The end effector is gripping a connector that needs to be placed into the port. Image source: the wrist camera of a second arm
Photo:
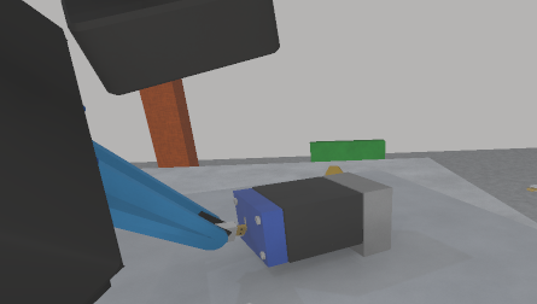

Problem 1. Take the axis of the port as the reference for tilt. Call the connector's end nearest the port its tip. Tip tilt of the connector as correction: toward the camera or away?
As correction, the tip should be tilted 10° toward the camera.
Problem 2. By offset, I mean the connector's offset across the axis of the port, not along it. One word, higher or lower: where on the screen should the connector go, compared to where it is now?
higher
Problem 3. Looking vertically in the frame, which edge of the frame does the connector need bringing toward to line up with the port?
The top edge
